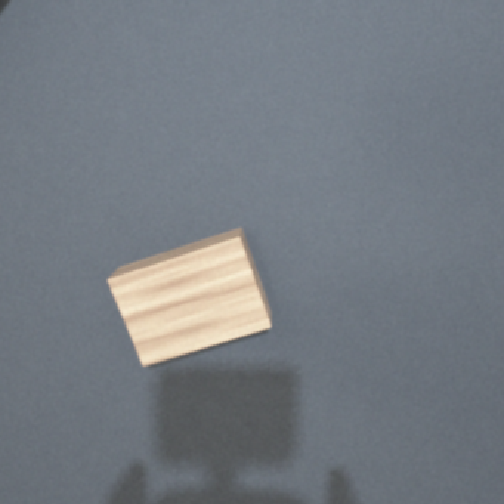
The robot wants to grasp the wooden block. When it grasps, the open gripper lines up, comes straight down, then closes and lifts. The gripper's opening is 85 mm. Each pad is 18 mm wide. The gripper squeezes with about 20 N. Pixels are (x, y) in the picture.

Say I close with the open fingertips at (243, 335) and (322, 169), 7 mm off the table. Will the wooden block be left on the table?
Yes
